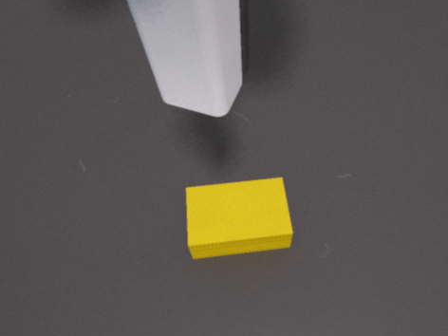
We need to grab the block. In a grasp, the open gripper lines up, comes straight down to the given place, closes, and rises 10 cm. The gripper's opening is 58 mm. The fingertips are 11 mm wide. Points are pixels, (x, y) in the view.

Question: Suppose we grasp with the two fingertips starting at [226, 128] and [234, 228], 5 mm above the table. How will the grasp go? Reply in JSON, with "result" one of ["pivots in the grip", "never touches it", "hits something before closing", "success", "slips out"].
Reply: {"result": "hits something before closing"}
